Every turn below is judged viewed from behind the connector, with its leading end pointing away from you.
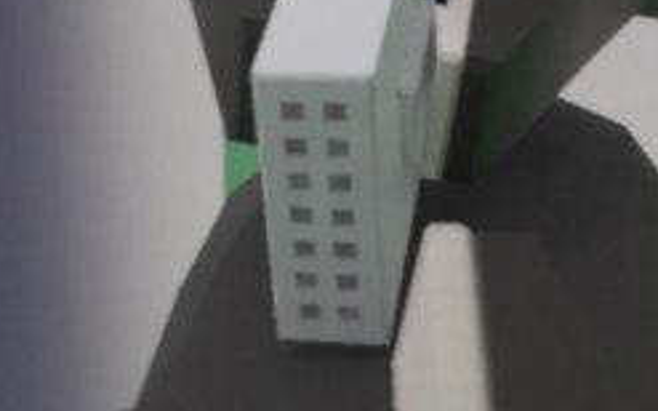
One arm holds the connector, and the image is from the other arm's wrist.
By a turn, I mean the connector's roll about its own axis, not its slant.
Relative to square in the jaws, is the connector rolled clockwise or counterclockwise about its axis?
Clockwise
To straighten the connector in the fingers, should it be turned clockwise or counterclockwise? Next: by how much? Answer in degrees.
10° counterclockwise
